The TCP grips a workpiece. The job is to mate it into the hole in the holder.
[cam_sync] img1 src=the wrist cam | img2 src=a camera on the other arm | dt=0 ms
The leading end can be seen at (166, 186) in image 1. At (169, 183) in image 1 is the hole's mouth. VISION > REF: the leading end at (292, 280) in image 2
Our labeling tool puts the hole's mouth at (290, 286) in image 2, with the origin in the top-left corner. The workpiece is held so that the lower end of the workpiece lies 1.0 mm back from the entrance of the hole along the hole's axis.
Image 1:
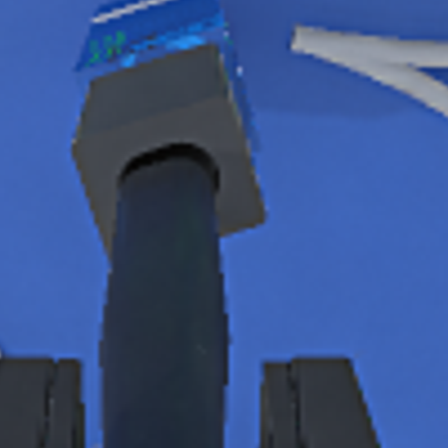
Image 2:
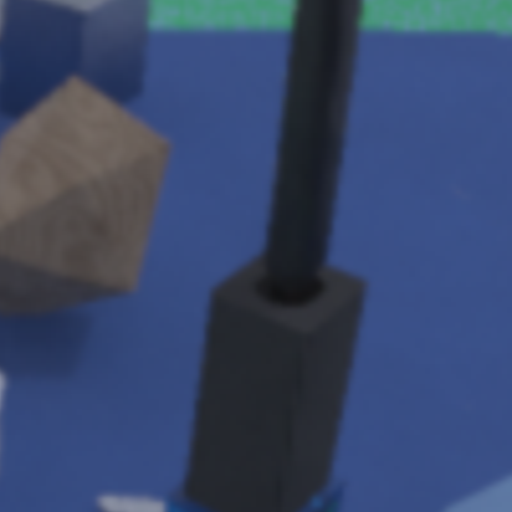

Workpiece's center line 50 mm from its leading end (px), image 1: (164, 354)
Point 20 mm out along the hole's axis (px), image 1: (169, 232)
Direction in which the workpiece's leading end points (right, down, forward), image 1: [0.03, -0.21, 0.98]
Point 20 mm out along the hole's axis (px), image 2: (307, 176)
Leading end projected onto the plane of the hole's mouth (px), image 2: (291, 285)
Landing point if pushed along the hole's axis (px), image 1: (166, 183)
